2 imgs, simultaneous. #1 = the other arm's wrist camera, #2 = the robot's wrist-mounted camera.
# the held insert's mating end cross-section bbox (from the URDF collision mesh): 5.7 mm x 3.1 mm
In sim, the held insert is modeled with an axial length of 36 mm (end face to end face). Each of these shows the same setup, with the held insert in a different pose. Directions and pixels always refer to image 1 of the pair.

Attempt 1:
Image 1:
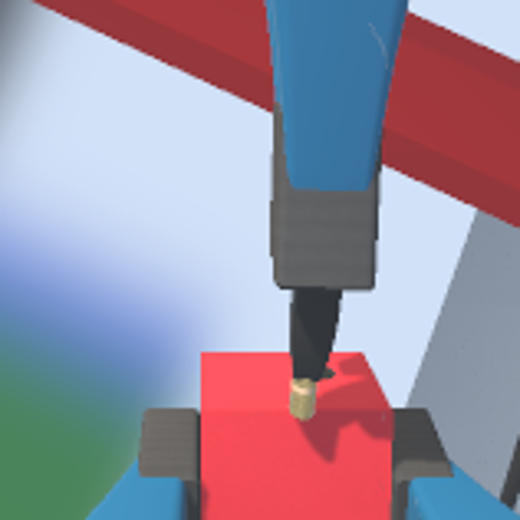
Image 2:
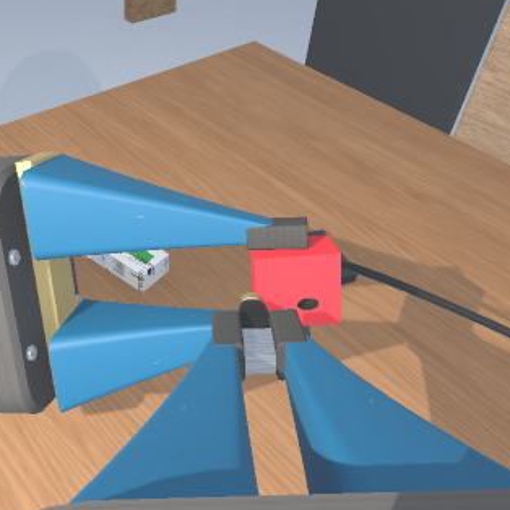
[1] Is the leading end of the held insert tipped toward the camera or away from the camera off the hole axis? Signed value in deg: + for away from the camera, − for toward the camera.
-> +0.2
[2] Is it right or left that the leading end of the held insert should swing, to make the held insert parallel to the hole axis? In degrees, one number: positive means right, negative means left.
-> +6.3
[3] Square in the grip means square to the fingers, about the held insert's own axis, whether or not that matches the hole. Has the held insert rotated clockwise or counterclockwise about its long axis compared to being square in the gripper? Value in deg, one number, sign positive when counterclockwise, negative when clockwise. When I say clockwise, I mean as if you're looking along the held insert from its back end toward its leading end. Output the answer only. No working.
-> 0.0
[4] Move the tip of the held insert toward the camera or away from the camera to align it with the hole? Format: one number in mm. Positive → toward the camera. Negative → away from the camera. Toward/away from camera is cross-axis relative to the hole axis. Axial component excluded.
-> -18.5

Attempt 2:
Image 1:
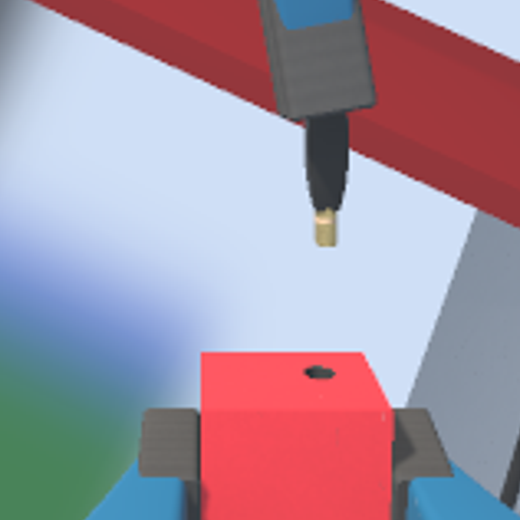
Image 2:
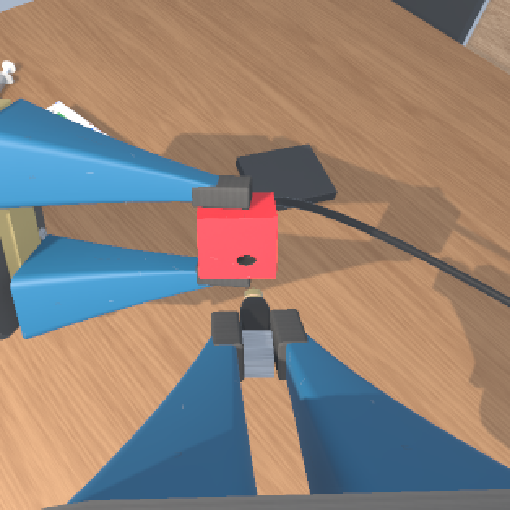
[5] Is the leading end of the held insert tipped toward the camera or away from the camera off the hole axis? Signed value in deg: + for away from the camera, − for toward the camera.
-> +0.4
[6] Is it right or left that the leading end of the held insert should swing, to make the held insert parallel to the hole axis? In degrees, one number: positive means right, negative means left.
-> -1.1
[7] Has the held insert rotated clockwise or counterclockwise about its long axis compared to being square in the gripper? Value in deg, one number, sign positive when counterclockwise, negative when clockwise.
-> +0.2
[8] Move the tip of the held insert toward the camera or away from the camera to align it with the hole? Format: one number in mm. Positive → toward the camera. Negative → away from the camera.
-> +1.7

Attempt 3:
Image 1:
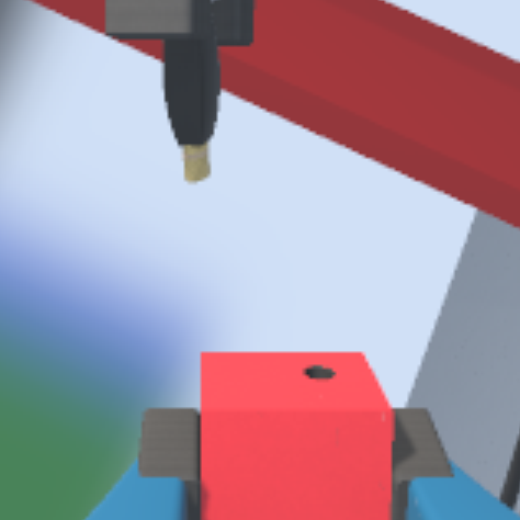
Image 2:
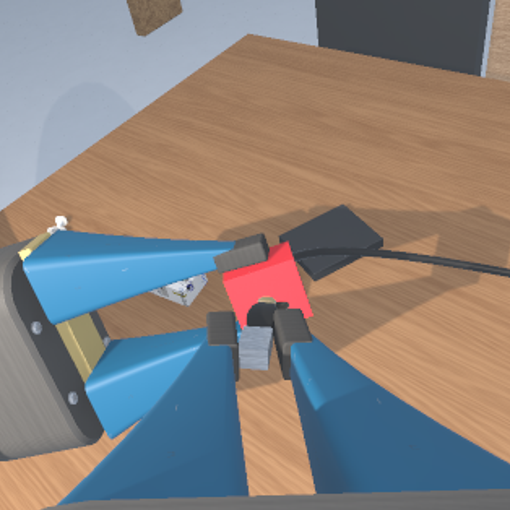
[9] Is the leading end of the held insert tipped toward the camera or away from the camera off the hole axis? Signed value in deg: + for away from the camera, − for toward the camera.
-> +9.5
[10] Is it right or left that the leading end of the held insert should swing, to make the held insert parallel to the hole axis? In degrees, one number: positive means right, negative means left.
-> -2.5
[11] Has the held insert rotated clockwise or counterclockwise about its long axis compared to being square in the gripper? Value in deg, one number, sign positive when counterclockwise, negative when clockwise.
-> 0.0
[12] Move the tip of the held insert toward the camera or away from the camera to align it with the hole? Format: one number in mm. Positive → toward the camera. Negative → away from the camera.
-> -2.1

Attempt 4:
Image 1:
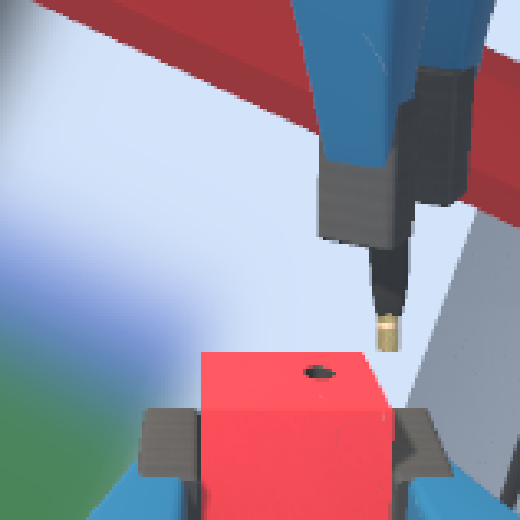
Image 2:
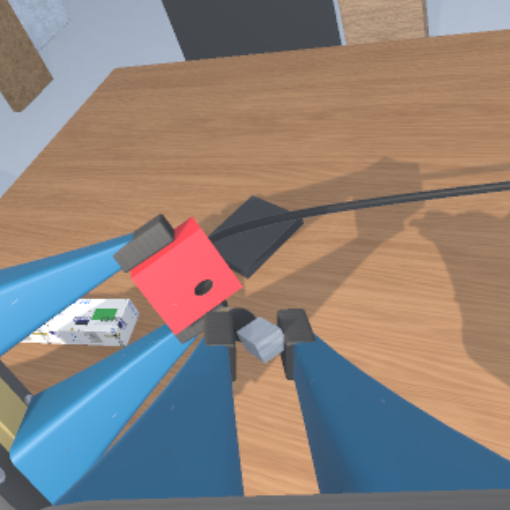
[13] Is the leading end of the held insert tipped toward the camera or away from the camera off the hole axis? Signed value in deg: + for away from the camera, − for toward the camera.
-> -12.0
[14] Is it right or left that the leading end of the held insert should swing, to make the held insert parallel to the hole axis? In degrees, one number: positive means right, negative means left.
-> -0.8
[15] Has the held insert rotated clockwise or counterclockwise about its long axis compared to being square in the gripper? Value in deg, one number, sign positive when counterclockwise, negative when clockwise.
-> +26.2
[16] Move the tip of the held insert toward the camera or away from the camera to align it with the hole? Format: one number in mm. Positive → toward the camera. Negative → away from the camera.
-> +1.5

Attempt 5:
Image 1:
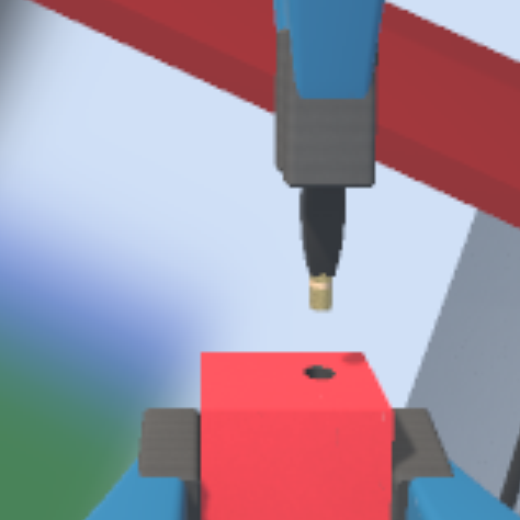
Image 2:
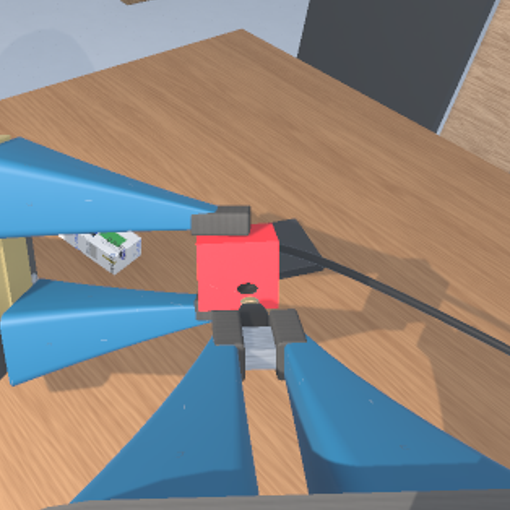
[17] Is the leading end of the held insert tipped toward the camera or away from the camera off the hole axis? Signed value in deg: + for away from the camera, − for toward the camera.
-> 0.0
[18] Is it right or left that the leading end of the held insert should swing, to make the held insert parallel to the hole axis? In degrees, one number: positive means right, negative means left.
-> 0.0
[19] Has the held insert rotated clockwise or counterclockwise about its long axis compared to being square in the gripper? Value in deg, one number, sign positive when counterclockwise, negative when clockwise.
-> 0.0
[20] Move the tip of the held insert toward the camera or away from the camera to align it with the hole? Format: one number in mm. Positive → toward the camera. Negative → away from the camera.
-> 0.0

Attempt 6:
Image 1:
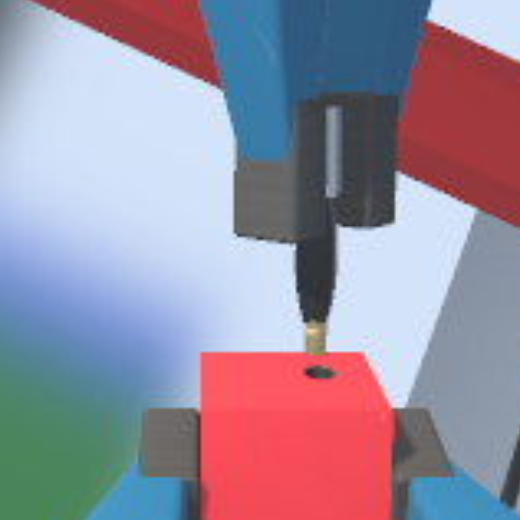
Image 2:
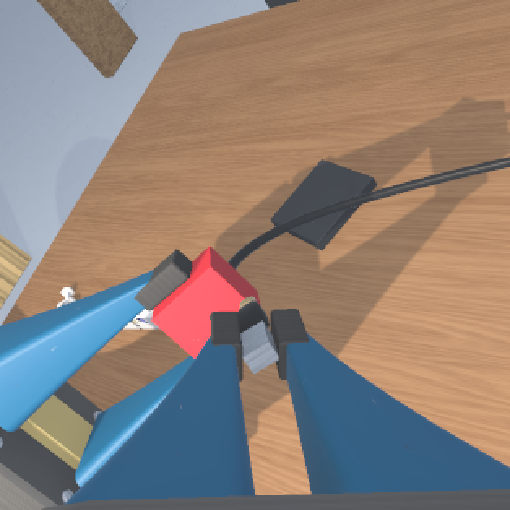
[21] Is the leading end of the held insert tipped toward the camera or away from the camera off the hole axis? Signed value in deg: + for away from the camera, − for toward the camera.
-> -2.1
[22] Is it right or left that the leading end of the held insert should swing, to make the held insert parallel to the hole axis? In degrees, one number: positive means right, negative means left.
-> -0.3
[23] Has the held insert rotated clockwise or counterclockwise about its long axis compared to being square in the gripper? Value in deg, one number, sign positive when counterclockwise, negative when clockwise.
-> +30.5
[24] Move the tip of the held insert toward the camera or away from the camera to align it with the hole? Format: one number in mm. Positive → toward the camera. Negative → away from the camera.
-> +10.1
